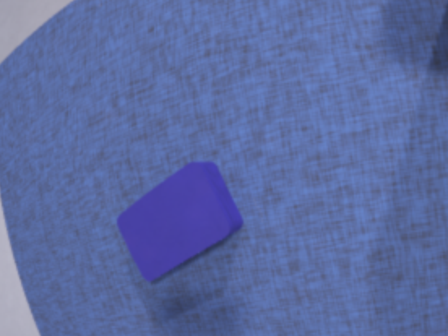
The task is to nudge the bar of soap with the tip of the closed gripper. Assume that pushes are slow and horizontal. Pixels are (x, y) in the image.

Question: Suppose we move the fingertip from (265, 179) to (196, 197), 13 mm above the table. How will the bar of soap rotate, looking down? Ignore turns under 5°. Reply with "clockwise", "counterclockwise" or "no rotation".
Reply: counterclockwise
